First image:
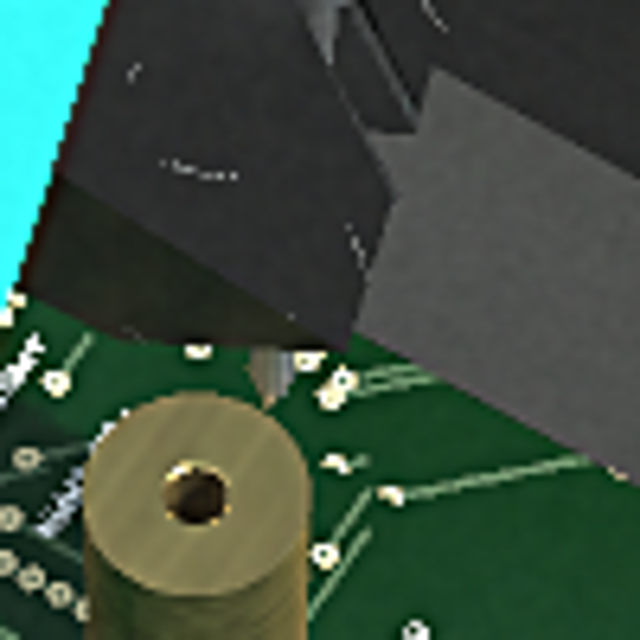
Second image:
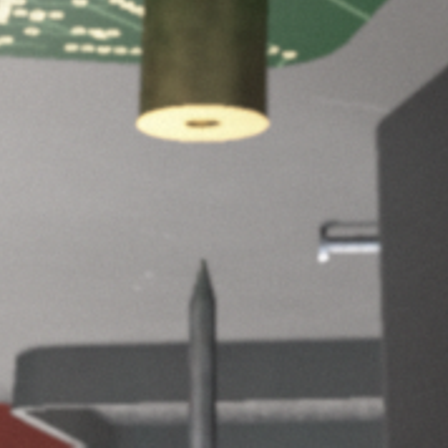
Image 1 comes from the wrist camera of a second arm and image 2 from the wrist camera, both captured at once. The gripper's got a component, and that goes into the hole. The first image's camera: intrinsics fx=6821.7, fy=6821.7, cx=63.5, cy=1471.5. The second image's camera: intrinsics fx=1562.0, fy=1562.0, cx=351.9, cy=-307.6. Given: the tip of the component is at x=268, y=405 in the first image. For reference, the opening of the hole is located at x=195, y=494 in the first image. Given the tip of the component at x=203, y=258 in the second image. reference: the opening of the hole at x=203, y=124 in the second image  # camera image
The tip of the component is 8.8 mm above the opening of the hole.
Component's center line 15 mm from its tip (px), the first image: x=289, y=204
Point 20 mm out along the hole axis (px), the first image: x=193, y=239
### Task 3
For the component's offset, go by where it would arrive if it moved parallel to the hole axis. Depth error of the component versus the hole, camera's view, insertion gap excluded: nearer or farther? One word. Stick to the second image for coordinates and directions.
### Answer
farther
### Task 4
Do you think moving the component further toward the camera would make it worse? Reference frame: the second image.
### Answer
No
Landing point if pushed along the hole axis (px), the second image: x=206, y=134
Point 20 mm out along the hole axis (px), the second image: x=195, y=427
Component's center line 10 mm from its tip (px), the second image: x=202, y=412
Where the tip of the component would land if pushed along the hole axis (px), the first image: x=267, y=512
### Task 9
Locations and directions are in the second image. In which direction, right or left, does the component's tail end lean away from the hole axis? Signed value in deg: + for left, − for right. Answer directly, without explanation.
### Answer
-1
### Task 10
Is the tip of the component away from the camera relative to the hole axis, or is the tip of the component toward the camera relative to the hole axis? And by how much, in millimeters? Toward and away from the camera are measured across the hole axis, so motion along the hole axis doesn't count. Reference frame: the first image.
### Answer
Toward, 0.9 mm
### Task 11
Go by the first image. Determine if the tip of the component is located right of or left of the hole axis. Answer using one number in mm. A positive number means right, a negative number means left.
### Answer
2.9
